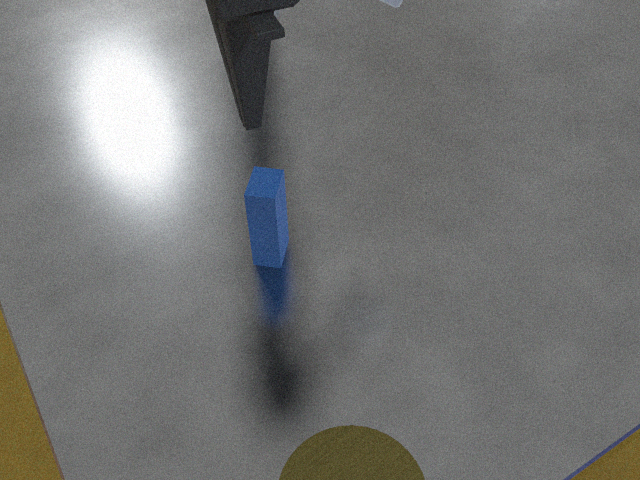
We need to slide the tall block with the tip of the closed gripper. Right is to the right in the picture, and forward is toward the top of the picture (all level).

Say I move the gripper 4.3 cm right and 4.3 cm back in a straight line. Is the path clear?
Yes
